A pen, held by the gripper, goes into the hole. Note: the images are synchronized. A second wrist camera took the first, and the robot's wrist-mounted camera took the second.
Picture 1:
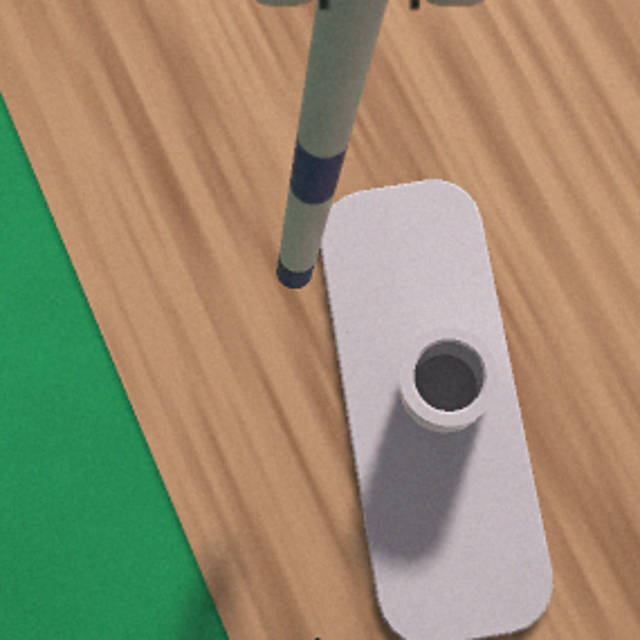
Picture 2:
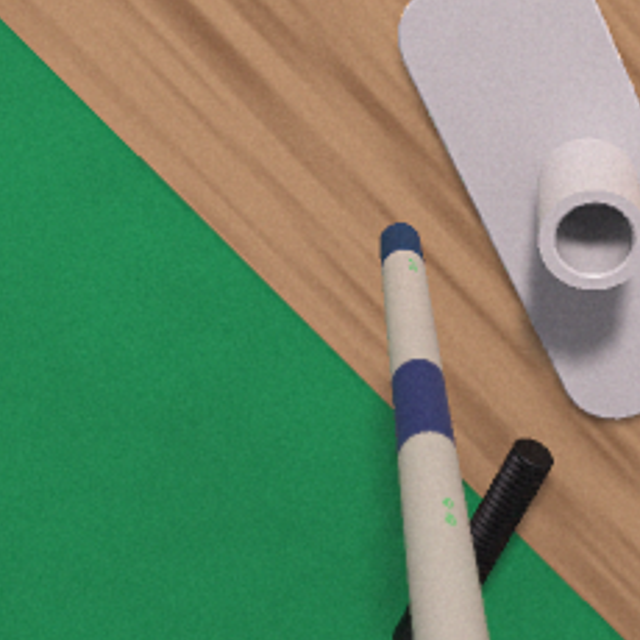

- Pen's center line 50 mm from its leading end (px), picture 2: [416, 374]
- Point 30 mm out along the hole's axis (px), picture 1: [456, 358]
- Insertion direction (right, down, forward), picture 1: [0.04, 0.24, 0.97]
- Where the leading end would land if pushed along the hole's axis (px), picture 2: [408, 190]
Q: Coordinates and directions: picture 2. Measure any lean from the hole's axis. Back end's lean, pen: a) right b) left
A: a
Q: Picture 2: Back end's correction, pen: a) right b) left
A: b
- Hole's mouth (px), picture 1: [449, 376]
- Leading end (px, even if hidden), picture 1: [294, 273]
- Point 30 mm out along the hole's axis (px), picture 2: [604, 322]
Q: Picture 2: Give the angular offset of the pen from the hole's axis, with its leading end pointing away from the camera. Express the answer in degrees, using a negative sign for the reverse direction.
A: 6
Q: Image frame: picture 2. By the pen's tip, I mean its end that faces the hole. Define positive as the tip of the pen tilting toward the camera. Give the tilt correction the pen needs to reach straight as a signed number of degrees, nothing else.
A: 6
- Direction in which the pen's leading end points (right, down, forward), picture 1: [-0.12, 0.29, 0.95]
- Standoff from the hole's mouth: 20.2 mm
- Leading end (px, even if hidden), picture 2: [399, 239]
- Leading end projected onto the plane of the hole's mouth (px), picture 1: [303, 292]
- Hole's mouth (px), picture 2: [594, 240]
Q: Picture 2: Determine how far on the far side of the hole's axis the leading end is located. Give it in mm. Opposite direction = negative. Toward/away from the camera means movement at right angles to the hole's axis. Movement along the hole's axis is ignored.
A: -9.1
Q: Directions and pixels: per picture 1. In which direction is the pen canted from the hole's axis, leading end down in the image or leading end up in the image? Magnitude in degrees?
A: Down, 3 degrees
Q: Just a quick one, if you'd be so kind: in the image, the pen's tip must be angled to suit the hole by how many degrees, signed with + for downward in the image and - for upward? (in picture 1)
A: -3°
